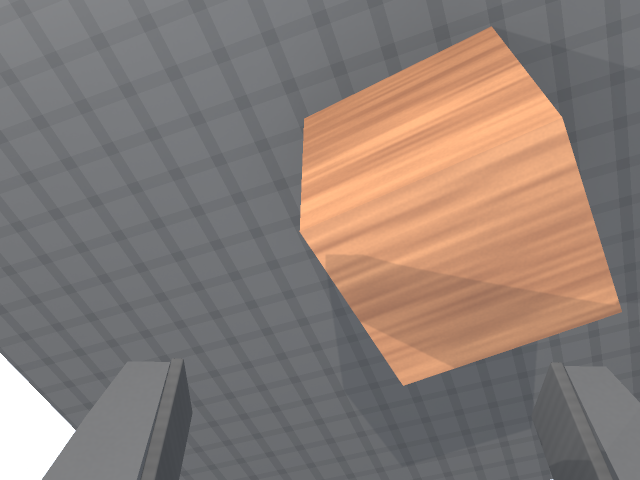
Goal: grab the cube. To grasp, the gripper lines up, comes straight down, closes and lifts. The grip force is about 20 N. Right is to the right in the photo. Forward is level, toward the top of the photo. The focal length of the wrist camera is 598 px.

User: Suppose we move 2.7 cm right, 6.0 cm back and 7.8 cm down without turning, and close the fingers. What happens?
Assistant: A finger catches its edge, and pushes it aside.

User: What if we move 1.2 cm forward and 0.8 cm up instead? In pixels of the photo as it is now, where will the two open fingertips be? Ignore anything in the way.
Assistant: [169, 378] and [572, 382]
